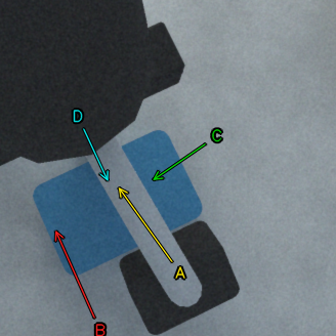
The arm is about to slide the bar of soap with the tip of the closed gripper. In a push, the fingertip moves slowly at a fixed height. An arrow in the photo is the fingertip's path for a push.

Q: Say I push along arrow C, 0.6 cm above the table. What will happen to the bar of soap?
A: It slides along with almost no turn.
